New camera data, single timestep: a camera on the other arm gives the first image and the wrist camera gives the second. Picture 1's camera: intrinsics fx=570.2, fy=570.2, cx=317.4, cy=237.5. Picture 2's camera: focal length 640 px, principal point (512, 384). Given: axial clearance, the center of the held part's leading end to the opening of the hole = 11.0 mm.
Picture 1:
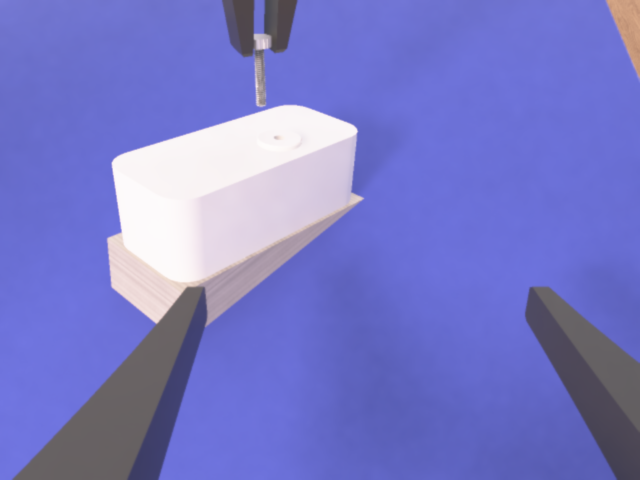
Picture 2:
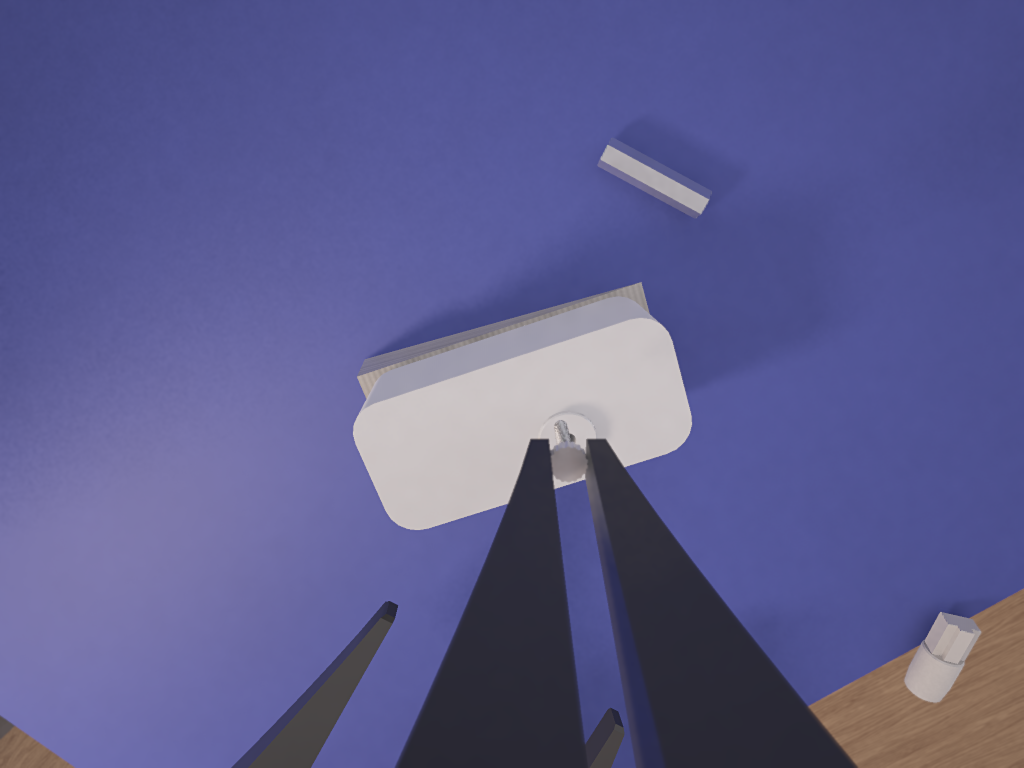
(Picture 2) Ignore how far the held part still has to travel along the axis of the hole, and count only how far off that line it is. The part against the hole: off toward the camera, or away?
toward the camera
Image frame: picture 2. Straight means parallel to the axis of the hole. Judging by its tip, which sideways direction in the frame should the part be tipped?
Left
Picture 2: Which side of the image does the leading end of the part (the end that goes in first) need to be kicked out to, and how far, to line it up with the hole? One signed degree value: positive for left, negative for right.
1.6°
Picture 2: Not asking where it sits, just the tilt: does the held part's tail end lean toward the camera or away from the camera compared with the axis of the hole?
Toward
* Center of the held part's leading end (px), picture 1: (261, 104)
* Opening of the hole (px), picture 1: (279, 137)
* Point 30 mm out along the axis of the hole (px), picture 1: (281, 62)
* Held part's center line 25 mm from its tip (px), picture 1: (258, 40)
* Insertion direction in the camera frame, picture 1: [-0.06, 0.84, 0.54]
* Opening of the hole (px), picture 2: (568, 440)
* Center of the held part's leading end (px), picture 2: (560, 426)
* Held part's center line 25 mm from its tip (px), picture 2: (567, 462)
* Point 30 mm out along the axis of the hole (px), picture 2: (581, 487)
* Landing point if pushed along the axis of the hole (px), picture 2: (556, 412)
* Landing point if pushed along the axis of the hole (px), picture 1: (261, 130)
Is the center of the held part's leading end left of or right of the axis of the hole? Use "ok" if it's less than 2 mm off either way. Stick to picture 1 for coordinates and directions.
Left
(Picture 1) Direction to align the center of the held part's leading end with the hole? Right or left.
Right
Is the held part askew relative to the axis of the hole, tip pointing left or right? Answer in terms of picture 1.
Right
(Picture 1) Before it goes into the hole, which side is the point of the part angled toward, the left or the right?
It's angled toward the right.
